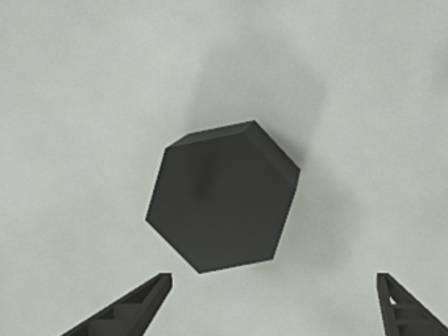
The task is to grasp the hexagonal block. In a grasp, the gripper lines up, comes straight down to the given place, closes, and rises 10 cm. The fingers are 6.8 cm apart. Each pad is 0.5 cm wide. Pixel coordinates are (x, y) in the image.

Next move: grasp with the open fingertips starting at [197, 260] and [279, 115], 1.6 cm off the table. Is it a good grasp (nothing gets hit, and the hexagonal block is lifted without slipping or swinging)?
Yes
